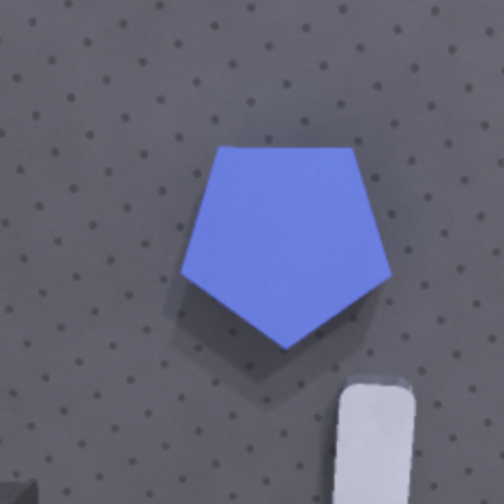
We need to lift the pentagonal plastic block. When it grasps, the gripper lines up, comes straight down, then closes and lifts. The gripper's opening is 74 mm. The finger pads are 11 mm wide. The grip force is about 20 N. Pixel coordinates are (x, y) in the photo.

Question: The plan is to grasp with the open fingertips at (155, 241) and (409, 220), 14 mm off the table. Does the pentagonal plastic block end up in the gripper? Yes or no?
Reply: Yes
